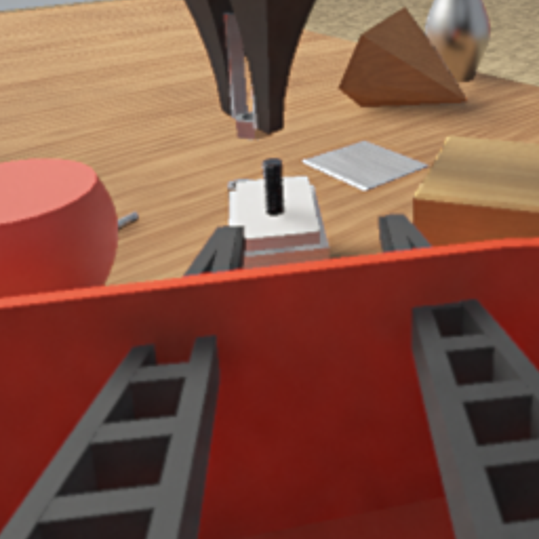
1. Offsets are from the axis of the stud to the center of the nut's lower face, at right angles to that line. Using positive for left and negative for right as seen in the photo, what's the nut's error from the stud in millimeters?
+4.3 mm
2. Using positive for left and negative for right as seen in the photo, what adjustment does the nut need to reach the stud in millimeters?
-4.3 mm
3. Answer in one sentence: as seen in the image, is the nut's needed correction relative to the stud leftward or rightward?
Its needed correction is rightward.
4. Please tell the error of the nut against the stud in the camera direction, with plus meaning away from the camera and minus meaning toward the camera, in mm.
-2.6 mm
